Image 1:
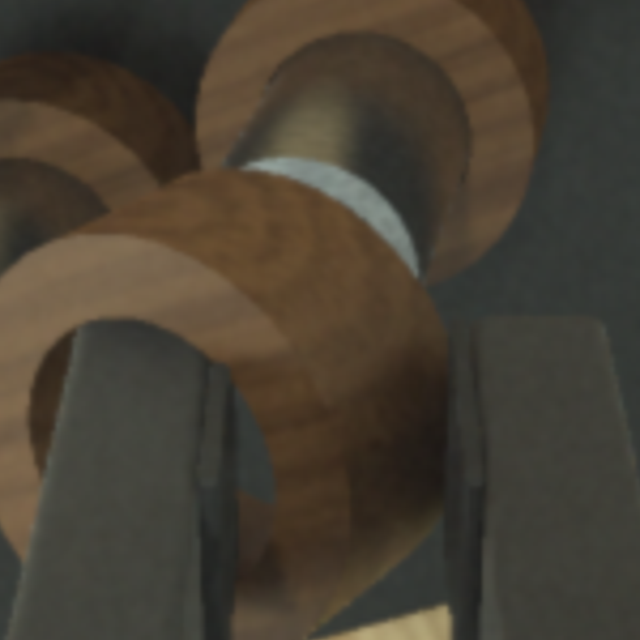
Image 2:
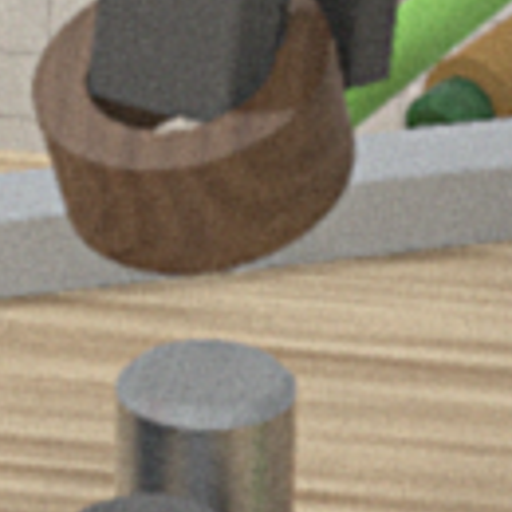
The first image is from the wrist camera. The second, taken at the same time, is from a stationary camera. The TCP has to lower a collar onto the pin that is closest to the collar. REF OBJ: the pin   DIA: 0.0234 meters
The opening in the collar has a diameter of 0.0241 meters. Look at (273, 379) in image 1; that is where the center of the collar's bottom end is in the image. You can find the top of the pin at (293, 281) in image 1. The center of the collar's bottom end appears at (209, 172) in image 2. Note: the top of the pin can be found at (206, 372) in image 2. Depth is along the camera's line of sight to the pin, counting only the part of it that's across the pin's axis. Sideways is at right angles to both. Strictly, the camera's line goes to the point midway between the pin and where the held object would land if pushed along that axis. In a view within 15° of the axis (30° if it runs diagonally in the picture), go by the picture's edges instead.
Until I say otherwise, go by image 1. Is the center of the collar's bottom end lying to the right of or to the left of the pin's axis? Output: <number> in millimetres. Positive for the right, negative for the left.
2.1
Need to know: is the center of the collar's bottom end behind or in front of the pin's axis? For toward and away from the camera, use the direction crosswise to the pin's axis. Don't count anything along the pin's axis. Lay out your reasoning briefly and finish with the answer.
Image 1: leading end at (273, 379), pin at (293, 281)
Image 2: leading end at (209, 172), pin at (206, 372)
Let g be the gap along the axis, d the offset away from image 1's camera, and s the offset to the right in image 1
s ≈ 2.1 mm
In image 1 it looks 8.2 mm out along the axis: 0.43 g + 0.9 d - 0.01 s = 8.2
In image 2 it looks 25.1 mm out along the axis: 0.89 g - 0.37 d + 0.26 s = 25.1
Solving: g = 26.2 mm, d = -3.4 mm
Answer: In front
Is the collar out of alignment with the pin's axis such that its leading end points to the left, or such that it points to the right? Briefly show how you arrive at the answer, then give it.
Leading end at (273, 379)
10 mm back along its center line: (206, 422)
If it were straight, that would be at (249, 431)
The difference has a component of 42.4 px to the left
At about 12.26 px/mm, that's 42.4 / 12.26 = 3.5 mm
Its back end leans asin(3.5 / 10) = 20° that way, so its leading end points to the right
Answer: Right
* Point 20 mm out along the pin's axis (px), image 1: (250, 370)
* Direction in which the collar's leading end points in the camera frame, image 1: [0.52, -0.38, 0.76]
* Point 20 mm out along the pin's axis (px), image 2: (209, 230)
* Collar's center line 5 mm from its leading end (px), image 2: (201, 143)
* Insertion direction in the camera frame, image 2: [-0.01, 0.91, 0.41]
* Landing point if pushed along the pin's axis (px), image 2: (206, 358)
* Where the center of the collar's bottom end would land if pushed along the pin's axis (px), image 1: (327, 262)
